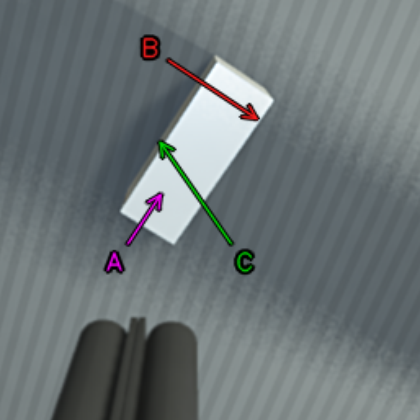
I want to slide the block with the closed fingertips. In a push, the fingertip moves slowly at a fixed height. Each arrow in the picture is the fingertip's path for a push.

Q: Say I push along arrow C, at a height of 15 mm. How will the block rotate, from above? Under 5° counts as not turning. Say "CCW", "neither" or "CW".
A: CW
